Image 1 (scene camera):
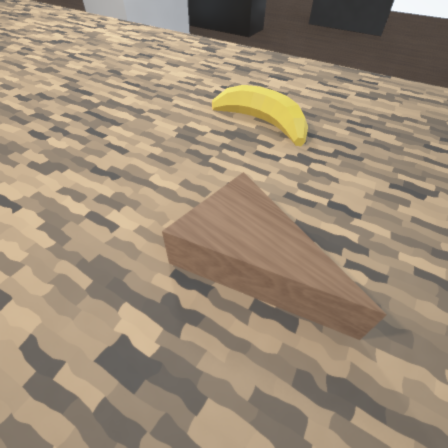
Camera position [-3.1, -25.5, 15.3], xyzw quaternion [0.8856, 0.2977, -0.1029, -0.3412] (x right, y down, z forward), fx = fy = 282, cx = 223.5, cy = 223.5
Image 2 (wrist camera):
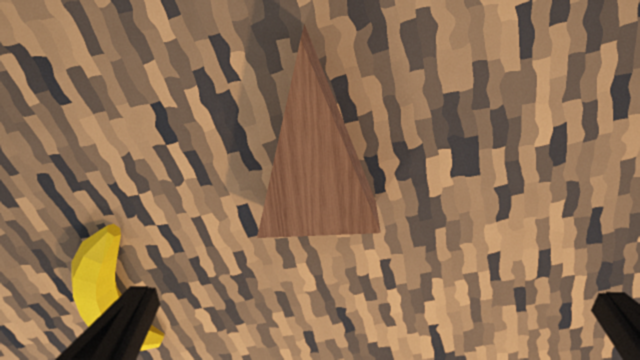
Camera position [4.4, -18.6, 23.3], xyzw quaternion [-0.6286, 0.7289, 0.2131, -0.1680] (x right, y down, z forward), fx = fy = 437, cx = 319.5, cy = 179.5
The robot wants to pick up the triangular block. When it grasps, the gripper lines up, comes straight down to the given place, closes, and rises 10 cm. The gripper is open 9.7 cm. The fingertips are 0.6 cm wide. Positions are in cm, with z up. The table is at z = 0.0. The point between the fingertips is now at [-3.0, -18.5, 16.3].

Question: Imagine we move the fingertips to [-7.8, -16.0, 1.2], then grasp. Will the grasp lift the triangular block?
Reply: Yes.

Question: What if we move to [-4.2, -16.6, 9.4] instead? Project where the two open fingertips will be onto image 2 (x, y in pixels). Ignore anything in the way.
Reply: [182, 186] and [438, 188]

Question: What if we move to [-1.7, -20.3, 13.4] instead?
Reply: [243, 172] and [616, 175]

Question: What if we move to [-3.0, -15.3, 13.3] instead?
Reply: [89, 228] and [422, 231]

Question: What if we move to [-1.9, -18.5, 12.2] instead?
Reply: [193, 162] and [526, 165]

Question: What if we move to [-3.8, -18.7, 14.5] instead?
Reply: [198, 264] and [561, 268]

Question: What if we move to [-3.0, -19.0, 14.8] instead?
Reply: [195, 247] and [580, 252]

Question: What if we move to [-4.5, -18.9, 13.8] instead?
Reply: [217, 264] and [553, 268]
